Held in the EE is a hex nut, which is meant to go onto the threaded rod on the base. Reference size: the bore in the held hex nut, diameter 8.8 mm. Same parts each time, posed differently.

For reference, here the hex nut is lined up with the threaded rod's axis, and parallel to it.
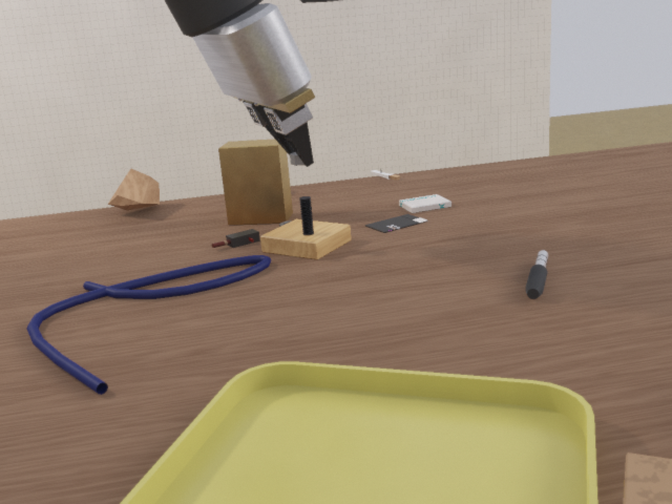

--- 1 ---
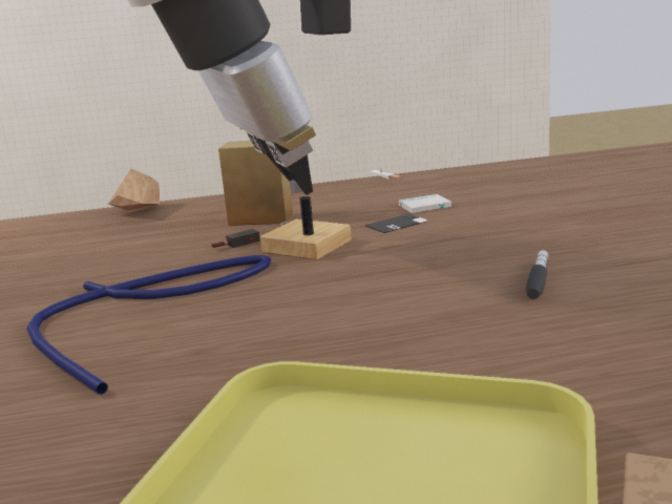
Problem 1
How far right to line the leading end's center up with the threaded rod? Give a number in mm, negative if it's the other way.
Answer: 2.0
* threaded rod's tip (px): [305, 197]

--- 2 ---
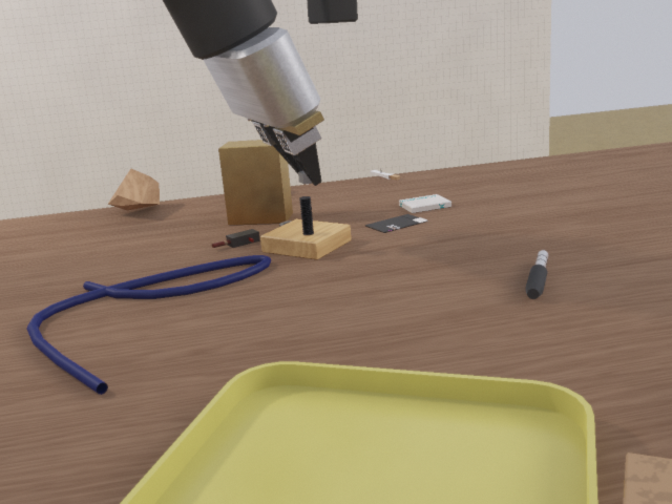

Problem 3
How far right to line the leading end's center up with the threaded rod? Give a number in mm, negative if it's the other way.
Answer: -4.2
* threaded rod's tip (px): [305, 197]

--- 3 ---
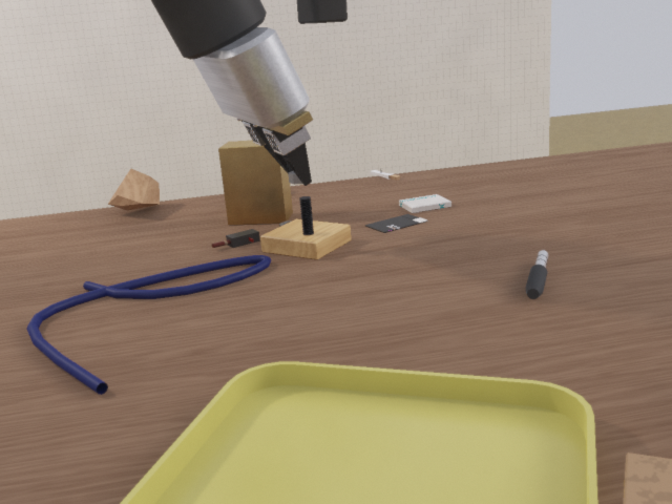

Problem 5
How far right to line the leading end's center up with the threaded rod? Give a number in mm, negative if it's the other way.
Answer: 2.3
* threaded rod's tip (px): [305, 197]

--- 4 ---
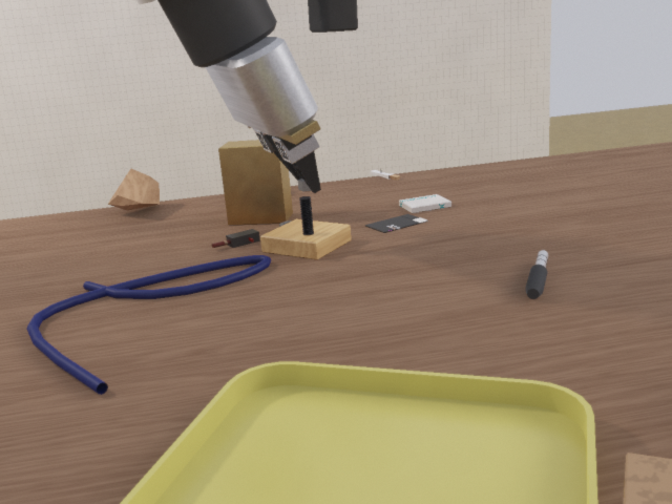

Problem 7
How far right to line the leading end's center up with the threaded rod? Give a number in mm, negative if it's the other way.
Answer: -3.5
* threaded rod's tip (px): [305, 197]

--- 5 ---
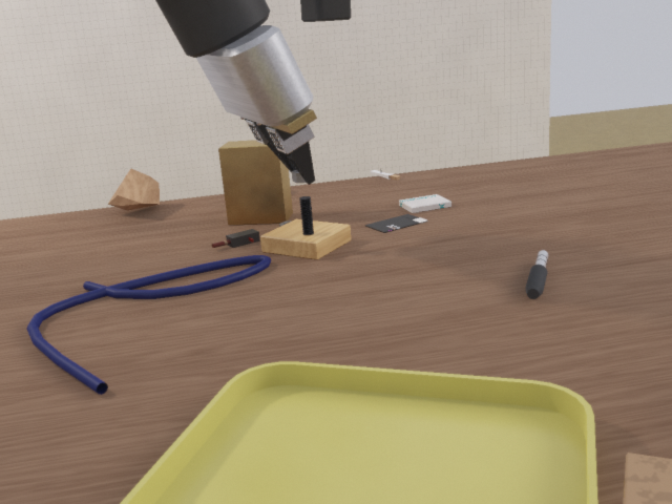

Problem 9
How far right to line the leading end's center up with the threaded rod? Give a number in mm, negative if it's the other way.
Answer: 0.0
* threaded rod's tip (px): [305, 197]

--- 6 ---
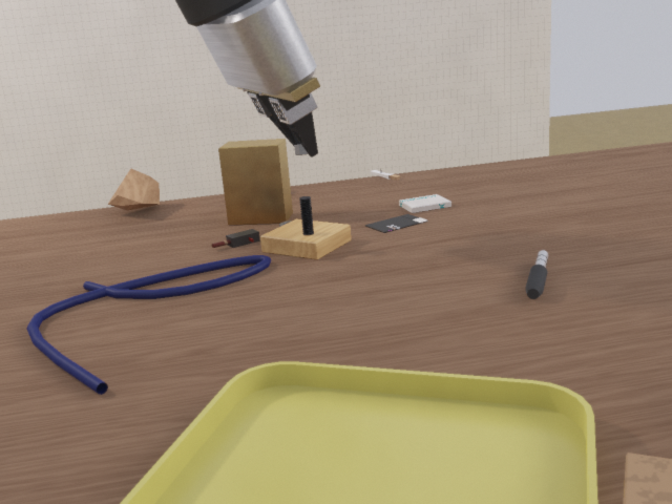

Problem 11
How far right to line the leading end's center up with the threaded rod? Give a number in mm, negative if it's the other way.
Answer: -3.7
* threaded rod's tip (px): [305, 197]
